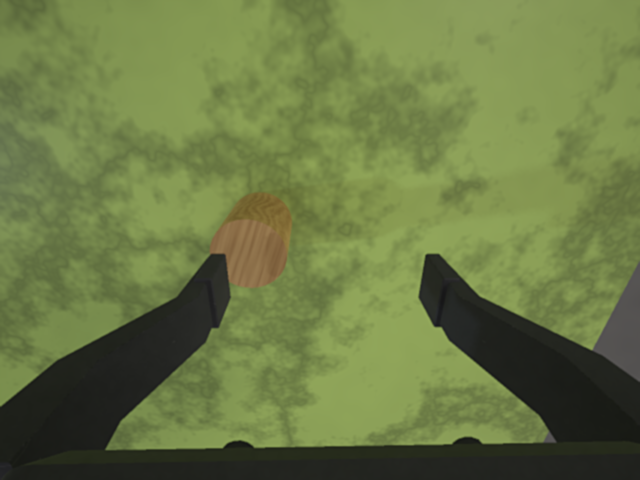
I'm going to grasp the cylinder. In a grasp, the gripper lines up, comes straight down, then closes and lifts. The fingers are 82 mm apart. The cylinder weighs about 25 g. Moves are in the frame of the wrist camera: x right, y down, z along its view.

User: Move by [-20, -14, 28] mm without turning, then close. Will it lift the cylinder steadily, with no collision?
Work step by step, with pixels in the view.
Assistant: Open fingertips: [204, 242] and [365, 242]
Their height above the table: 26 mm
Way in: clear.
The fingers overlap it by 17 mm from their tips.
Width at the pads: 34 mm
Once gripped, the pads press on it head-on.
Weight: about 25 g
Center of mass: [255, 236], 1 mm horizontally from the middle of where it's gripped
The pads can hold that.
Answer: Yes.

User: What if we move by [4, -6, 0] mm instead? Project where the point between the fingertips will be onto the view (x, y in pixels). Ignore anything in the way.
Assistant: [334, 261]

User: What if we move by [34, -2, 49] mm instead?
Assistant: [383, 262]

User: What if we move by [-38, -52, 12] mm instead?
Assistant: [243, 162]

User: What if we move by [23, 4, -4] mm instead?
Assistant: [382, 287]
